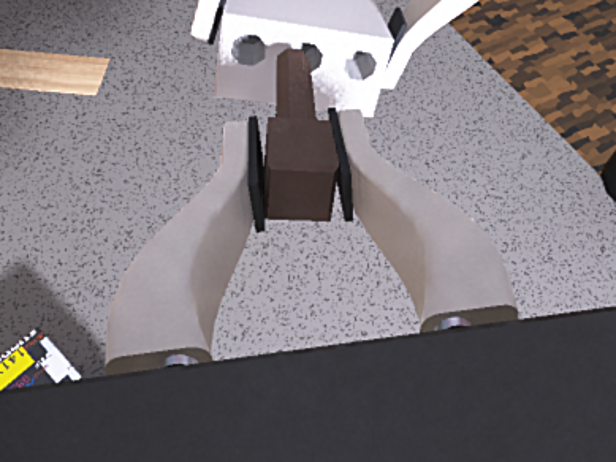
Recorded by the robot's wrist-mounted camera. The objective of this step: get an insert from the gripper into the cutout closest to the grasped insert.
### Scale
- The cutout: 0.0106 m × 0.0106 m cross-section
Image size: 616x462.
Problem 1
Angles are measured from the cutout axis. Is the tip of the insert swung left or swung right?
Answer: It's swung right.

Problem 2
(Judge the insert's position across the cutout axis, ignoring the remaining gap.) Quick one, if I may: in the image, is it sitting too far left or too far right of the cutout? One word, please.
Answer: left

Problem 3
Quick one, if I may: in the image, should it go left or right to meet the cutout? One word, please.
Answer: right

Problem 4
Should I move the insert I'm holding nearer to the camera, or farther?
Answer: I should move it farther.

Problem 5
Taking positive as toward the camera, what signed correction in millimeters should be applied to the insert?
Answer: -3.1 mm
